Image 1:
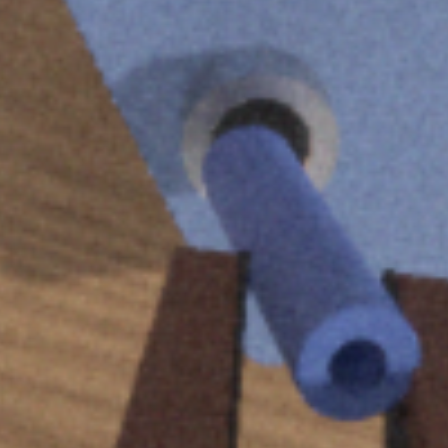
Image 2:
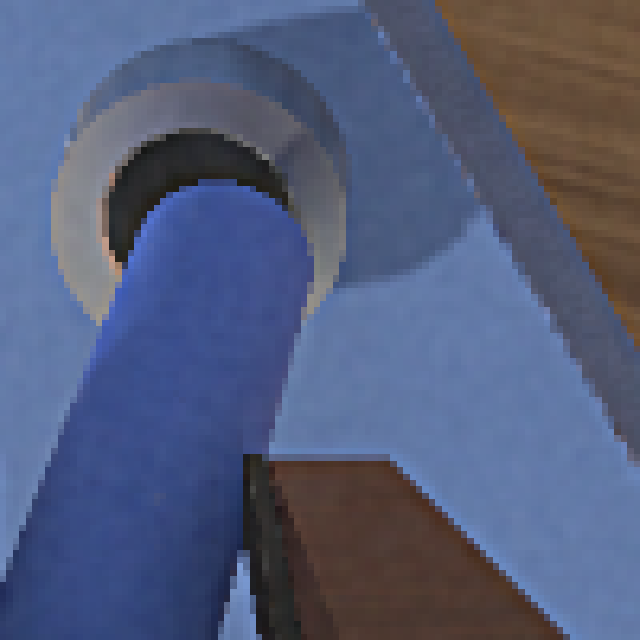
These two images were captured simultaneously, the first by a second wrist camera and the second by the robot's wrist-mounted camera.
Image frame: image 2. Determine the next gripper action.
Swing the gripped pipe's back end 4.5 degrees to the right and 6.7 degrees toward the viewer, pivoting on its tip. Shift the gripped pipe 2 mm to the left. Then push it straight in.
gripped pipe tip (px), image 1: (248, 172)
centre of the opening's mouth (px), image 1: (260, 146)
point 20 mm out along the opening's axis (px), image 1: (274, 215)
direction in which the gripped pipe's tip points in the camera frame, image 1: [-0.21, -0.16, 0.96]
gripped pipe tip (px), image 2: (223, 264)
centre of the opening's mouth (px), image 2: (197, 223)
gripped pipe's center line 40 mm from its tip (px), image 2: (114, 599)
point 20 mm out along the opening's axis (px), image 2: (179, 332)
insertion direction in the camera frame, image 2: [0.09, -0.26, 0.96]
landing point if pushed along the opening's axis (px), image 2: (229, 222)
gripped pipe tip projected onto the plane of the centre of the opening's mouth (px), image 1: (244, 145)
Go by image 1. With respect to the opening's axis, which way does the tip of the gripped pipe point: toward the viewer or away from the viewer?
away
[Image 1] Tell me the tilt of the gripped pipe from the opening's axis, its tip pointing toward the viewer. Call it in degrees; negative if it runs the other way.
-4.2
